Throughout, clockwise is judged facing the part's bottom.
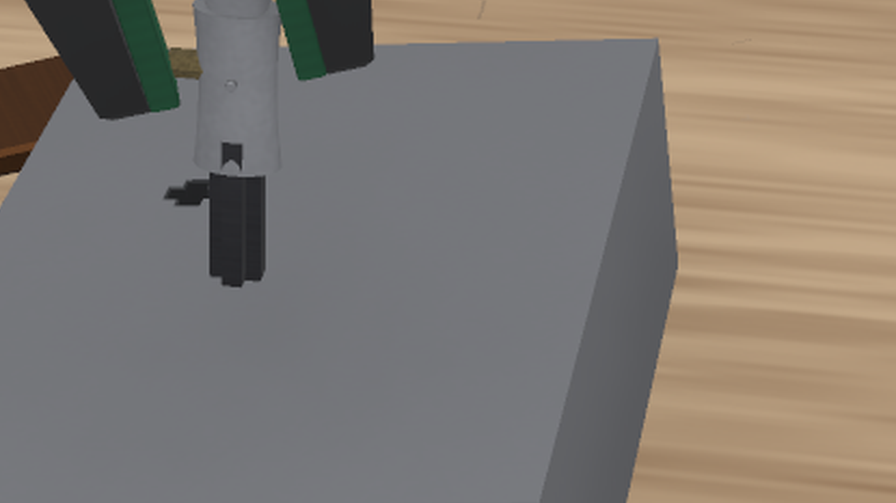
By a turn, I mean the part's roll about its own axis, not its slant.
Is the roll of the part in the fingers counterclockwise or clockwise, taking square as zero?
Counterclockwise
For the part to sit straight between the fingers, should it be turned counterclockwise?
No
